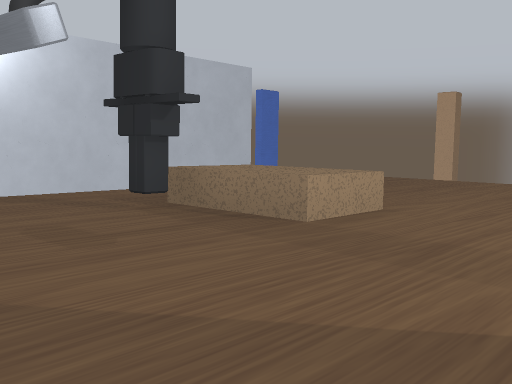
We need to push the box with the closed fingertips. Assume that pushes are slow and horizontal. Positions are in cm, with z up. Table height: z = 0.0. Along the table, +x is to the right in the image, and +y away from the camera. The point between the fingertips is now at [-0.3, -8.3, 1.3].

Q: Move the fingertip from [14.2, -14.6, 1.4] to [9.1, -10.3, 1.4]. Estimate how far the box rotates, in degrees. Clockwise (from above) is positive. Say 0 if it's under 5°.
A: 17
